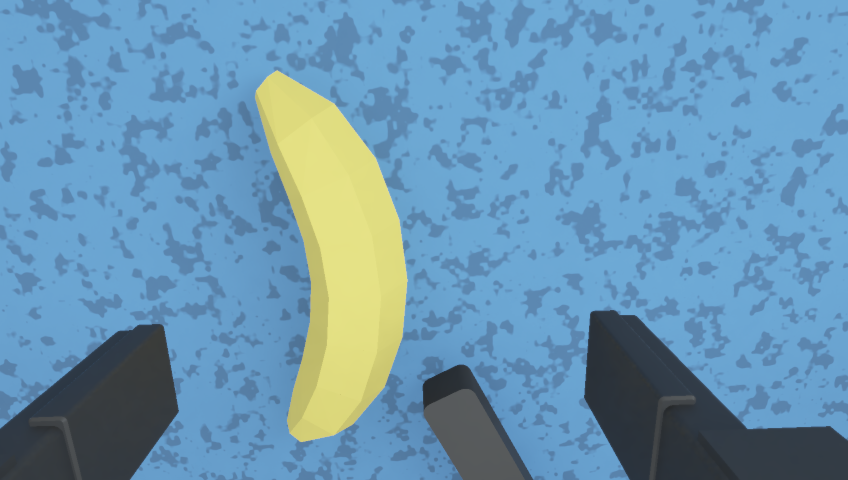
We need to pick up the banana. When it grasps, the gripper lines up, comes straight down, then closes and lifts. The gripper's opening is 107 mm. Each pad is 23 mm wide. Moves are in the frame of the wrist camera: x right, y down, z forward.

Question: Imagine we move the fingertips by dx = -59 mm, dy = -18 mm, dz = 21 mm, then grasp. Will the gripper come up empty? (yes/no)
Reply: yes

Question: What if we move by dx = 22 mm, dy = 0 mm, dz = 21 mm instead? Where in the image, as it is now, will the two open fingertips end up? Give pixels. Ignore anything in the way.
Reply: (280, 351) and (638, 340)

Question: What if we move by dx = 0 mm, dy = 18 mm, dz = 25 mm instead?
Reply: (212, 407) and (562, 395)
